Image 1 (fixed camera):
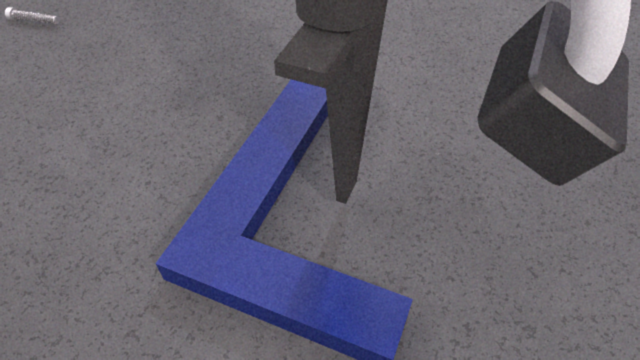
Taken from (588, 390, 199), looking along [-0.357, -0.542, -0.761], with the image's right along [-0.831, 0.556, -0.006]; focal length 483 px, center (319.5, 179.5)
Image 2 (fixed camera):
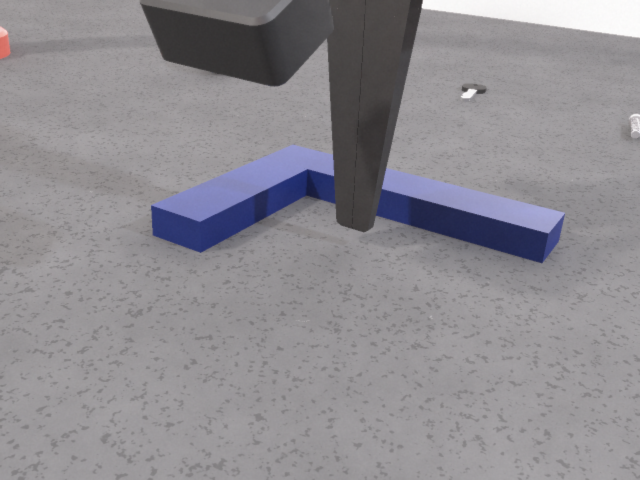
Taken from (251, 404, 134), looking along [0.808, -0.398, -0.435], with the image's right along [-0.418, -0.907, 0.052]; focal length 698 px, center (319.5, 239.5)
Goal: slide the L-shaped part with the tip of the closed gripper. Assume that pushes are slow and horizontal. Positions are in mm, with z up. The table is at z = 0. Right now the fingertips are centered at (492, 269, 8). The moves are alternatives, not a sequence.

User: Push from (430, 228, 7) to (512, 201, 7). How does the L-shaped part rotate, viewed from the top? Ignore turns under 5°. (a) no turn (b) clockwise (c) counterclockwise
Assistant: c

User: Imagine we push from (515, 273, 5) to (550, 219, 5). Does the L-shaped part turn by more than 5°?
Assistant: No.

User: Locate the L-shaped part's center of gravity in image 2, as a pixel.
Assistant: (344, 197)

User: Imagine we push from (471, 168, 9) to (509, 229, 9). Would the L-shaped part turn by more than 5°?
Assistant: Yes.

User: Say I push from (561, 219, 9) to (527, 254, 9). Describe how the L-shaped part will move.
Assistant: It slides along with almost no turn.

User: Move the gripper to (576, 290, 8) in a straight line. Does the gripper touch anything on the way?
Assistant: Yes.

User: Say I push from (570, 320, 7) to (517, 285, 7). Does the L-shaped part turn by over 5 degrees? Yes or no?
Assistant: Yes

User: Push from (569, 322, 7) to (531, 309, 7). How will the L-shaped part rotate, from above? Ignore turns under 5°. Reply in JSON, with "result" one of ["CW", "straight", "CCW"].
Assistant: {"result": "CCW"}

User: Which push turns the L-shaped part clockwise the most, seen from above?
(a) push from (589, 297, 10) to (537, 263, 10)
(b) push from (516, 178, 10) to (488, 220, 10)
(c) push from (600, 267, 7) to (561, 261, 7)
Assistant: (b)

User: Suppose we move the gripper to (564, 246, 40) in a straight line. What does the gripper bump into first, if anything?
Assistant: Nothing

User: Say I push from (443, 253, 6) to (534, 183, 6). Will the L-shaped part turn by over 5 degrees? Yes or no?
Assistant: Yes

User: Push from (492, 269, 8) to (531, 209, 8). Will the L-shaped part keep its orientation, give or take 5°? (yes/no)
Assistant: no

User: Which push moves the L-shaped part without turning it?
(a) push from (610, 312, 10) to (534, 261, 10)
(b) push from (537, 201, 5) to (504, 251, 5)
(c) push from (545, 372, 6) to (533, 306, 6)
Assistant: (a)

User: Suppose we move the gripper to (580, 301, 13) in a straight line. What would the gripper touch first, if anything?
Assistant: The L-shaped part
